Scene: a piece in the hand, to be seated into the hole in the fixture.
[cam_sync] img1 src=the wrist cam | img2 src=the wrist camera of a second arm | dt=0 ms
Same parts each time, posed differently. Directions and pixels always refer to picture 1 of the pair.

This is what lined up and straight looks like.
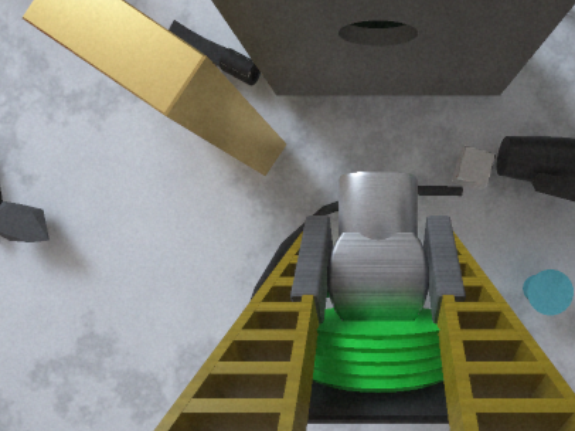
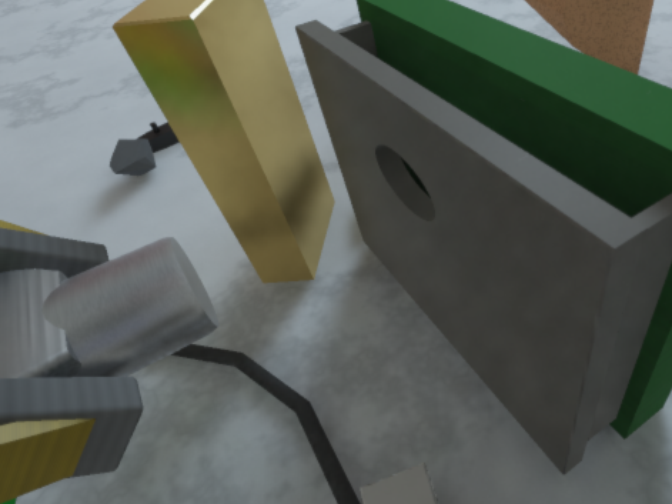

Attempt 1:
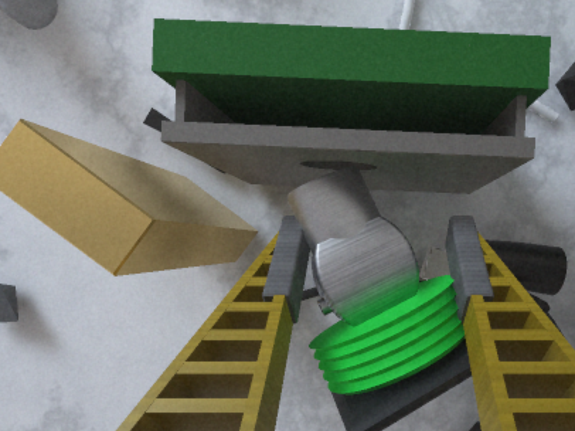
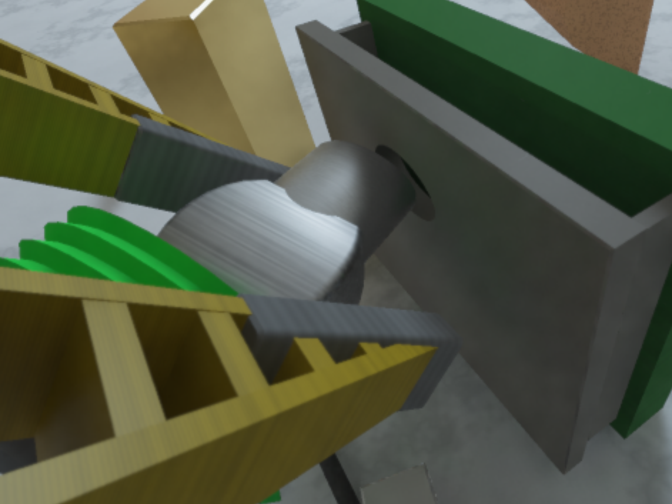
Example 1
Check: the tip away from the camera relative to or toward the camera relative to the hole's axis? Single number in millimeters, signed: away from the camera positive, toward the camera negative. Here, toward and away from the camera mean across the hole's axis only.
-2

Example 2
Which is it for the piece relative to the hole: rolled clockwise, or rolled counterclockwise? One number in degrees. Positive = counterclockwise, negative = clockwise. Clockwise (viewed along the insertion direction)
-14

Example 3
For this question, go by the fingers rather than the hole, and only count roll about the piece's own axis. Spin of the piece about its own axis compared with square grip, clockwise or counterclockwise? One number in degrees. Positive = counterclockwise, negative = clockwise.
-14
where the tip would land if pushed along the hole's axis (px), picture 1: (323, 163)
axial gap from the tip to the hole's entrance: 6 mm

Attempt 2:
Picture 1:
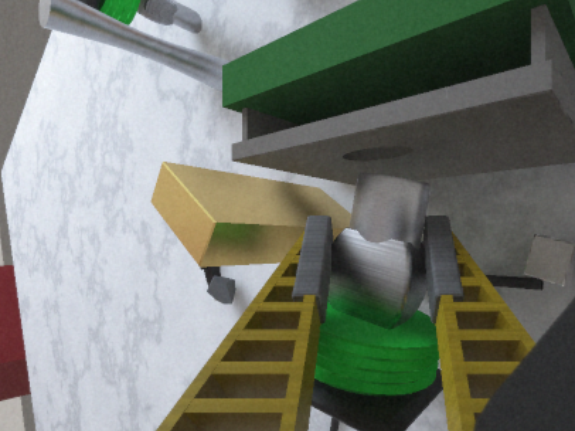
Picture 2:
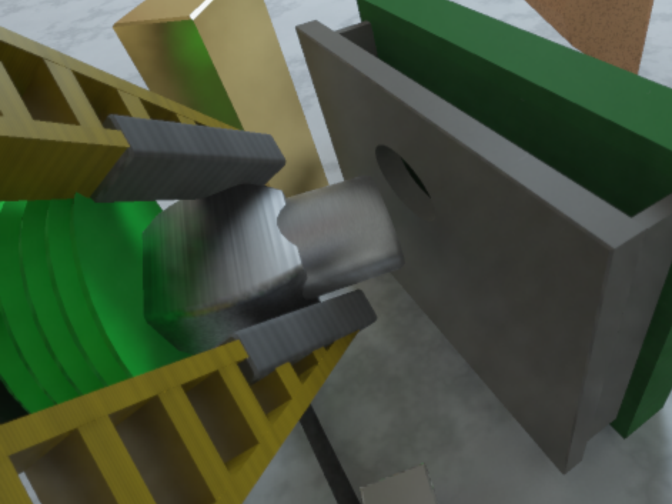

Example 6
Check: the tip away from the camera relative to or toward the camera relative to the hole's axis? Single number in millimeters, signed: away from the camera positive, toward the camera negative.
0

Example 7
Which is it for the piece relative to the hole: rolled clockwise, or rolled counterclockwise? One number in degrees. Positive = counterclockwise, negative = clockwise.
-7

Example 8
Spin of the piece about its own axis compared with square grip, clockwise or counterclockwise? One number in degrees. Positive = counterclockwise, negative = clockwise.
29
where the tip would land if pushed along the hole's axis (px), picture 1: (394, 153)
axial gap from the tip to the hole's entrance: 8 mm
